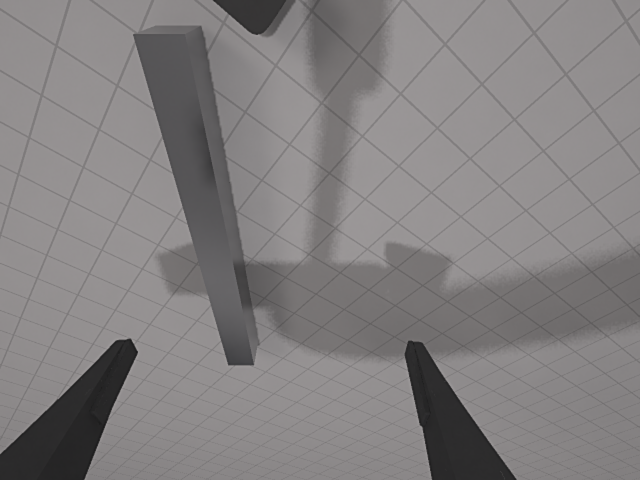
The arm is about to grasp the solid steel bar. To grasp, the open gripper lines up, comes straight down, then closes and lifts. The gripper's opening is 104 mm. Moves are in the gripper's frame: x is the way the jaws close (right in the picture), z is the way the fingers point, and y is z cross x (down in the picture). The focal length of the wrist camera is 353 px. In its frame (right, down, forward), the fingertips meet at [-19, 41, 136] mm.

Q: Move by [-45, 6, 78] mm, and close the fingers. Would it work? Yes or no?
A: Yes
